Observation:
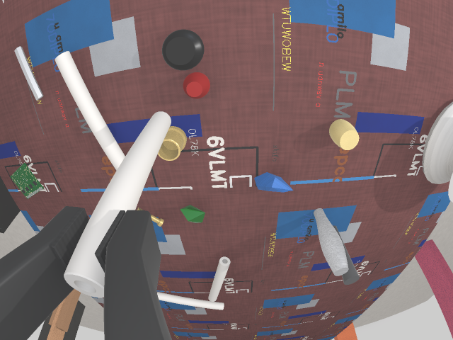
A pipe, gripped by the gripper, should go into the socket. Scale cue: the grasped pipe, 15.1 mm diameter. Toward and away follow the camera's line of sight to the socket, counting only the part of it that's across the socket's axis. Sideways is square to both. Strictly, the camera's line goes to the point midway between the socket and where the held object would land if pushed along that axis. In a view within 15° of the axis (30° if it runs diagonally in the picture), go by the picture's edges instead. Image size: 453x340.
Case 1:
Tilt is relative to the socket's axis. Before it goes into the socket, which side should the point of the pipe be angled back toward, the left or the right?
It should be angled back toward the right.
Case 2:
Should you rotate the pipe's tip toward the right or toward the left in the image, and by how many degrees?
Toward the right, 2.0°
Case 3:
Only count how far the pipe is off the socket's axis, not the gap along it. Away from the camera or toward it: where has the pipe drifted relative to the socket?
Toward it
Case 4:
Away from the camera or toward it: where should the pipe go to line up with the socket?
Away from it
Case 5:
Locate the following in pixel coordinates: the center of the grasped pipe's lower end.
(161, 121)
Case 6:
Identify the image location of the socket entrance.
(168, 150)
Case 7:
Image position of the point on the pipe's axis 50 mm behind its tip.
(142, 155)
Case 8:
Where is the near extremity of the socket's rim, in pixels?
(172, 142)
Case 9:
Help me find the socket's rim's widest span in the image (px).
21 px
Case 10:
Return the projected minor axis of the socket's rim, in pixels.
18 px
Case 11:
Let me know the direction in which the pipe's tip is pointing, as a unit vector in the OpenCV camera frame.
[-0.04, -0.56, 0.83]
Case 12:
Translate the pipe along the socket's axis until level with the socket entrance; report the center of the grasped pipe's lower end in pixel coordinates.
(163, 117)
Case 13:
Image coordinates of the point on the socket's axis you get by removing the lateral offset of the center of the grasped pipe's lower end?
(165, 155)
